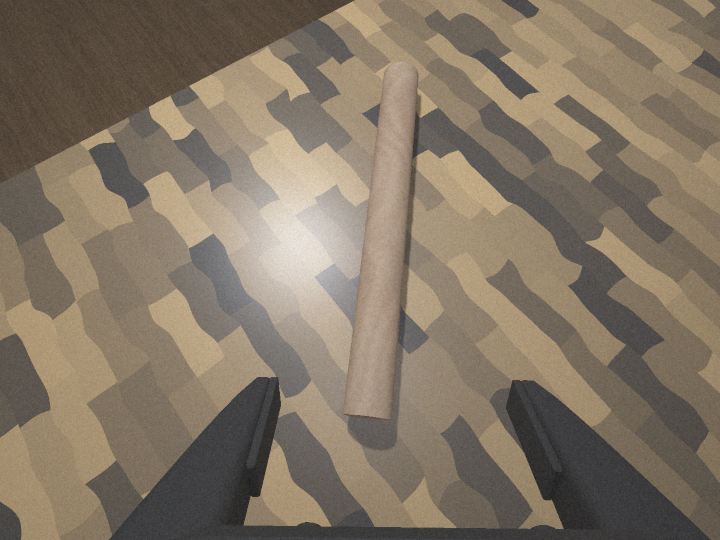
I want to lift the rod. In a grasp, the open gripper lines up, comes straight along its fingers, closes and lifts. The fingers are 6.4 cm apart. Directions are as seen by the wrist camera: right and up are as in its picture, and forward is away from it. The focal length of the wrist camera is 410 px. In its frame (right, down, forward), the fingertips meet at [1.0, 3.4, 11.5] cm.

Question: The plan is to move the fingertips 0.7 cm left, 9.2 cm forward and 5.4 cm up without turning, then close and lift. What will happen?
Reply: It's held firmly, and lifts cleanly.

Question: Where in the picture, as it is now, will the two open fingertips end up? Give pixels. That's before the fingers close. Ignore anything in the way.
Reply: [301, 230] and [428, 231]

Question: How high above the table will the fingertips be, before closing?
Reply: 1.6 cm

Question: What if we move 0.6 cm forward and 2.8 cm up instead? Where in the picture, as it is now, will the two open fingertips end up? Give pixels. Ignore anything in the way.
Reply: [284, 290] and [502, 292]

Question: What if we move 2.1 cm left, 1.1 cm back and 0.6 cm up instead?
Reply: [190, 380] and [443, 383]

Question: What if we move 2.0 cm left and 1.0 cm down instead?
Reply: [207, 427] and [435, 429]

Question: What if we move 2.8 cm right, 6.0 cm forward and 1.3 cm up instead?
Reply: [373, 319] and [523, 320]
